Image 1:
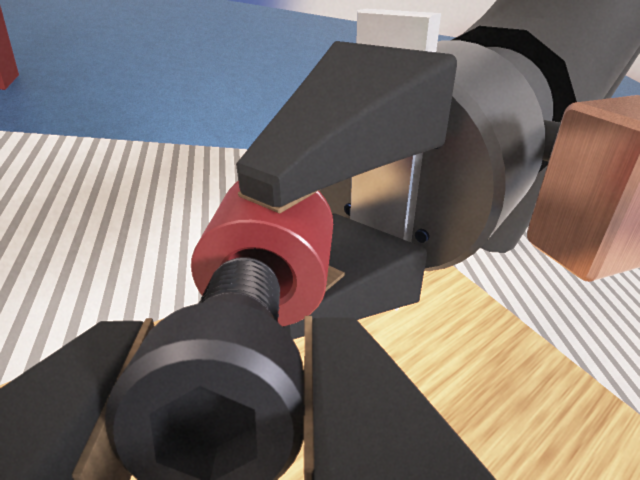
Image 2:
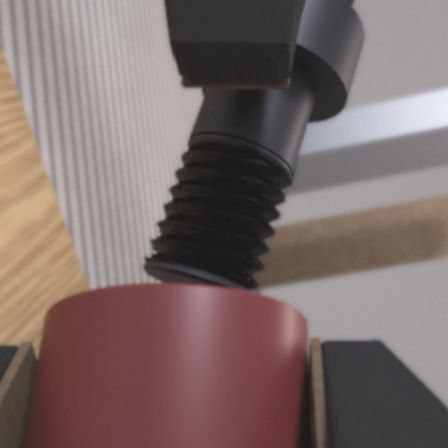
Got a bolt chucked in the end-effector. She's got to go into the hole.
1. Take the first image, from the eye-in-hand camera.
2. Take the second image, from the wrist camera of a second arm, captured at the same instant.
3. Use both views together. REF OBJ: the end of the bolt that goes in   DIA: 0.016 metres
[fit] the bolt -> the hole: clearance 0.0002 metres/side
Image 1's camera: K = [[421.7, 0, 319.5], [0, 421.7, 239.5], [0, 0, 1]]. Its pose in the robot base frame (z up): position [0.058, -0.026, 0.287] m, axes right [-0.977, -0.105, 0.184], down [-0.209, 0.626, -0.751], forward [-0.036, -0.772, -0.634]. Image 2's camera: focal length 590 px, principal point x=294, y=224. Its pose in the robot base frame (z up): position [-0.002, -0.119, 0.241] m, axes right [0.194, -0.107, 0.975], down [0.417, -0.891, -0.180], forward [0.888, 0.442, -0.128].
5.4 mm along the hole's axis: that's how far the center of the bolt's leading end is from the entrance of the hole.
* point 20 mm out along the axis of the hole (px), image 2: x=190, y=186
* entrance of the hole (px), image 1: x=257, y=279
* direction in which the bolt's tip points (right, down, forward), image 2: [-0.27, 0.92, -0.28]
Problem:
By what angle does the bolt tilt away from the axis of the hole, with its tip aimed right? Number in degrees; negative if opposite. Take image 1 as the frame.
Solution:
-2
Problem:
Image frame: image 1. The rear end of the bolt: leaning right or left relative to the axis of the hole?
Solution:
right
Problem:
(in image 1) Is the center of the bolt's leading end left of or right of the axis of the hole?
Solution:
left
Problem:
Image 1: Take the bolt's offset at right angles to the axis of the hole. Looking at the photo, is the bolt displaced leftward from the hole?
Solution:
Yes
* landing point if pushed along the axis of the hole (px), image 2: x=195, y=327
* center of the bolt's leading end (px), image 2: x=197, y=288
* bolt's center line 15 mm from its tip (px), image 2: x=231, y=186
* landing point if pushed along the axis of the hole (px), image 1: x=250, y=274
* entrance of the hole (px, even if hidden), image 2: x=181, y=324
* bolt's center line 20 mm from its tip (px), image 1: x=232, y=334
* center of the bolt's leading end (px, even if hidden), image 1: x=244, y=289
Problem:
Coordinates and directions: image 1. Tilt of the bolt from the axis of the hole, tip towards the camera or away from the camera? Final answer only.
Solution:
away
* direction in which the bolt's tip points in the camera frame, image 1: [-0.06, -0.29, 0.95]
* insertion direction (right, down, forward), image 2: [0.02, 0.90, -0.43]
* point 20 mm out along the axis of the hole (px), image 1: x=236, y=344
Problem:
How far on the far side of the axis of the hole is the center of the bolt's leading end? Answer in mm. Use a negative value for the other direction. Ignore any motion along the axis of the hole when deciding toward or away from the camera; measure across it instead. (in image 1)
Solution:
-1
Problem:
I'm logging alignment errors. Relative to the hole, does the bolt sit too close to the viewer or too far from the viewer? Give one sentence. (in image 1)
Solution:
It sits too close to the viewer.
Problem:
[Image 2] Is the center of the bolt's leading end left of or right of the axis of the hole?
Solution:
right
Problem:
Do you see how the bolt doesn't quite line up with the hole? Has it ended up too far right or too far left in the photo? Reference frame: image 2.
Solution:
It's ended up too far right.
